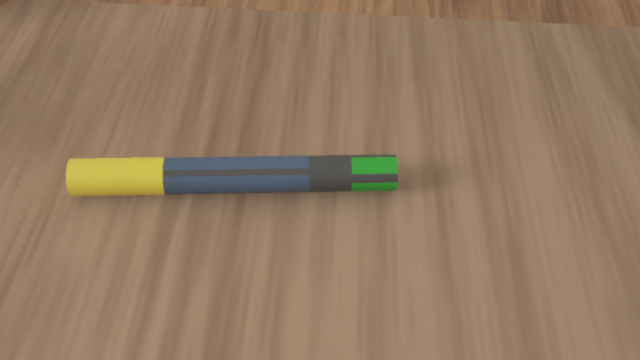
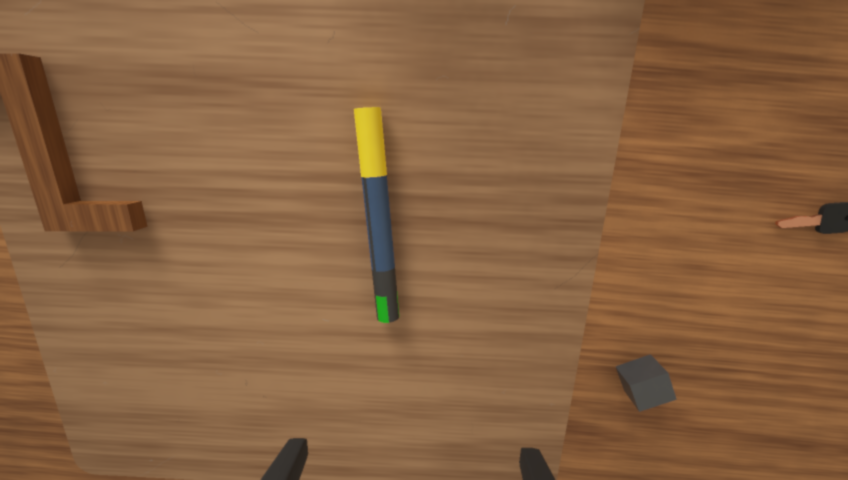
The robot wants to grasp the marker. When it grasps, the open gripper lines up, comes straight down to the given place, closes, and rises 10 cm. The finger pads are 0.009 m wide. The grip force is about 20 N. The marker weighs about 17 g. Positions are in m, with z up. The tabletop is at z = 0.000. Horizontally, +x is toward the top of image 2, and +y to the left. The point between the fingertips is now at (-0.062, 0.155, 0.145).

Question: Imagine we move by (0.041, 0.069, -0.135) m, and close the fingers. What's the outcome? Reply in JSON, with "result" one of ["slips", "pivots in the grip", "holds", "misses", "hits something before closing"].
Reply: {"result": "hits something before closing"}

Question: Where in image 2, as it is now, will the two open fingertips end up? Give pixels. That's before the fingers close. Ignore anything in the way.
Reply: (265, 223) and (371, 227)
